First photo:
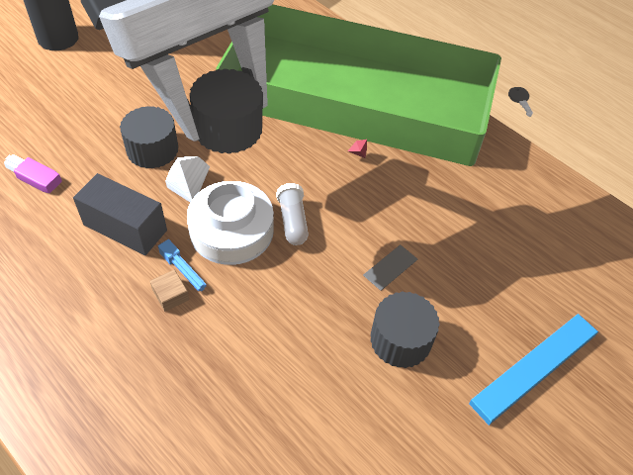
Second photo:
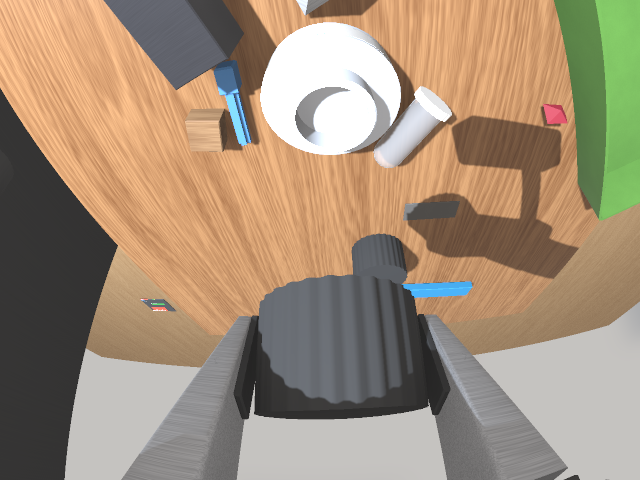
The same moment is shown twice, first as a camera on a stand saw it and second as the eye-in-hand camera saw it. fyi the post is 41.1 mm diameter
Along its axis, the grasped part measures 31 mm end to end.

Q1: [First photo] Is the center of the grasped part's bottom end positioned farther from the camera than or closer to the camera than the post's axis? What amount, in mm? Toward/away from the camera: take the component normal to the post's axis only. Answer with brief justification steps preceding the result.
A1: The first photo: leading end at [227, 128], post at [228, 200]
The second photo: leading end at [337, 310], post at [332, 119]
Let g be the gap along the axis, d the offset away from the first photo's camera, and s the offset to the right in the first photo
s ≈ 3.9 mm
In the first photo it looks 48.6 mm out along the axis: 0.64 g + 0.77 d = 48.6
In the second photo it looks 54.8 mm out along the axis: 0.54 g - 0.7 d + 0.47 s = 54.8
Solving: g = 86.6 mm, d = -8.9 mm
Answer: 8.9 mm closer
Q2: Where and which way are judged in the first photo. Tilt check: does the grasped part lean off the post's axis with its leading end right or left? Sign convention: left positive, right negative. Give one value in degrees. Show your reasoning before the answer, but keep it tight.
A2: Leading end at [227, 128]
30 mm back along its center line: [226, 94]
If it were straight, that would be at [224, 94]
The difference has a component of 1.4 px right
At about 1.57 px/mm, that's 1.4 / 1.57 = 0.9 mm
Its tail end leans asin(0.9 / 30) = 2° that way, so its leading end points left
Answer: +2
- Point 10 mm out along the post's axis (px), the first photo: [228, 192]
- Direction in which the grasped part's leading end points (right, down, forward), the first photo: [-0.08, 0.57, 0.82]
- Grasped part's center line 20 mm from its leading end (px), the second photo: [340, 376]
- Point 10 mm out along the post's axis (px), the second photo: [333, 131]
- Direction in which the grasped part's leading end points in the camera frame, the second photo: [-0.02, -0.83, 0.56]
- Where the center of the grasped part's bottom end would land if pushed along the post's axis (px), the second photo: [330, 135]
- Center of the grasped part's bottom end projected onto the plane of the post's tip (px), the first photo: [234, 208]
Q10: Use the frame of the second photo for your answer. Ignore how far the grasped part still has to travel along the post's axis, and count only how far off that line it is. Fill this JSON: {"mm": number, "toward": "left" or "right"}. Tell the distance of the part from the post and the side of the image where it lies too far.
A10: {"mm": 1.5, "toward": "left"}
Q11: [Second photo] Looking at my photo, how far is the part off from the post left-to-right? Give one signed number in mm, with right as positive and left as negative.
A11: -1.5 mm
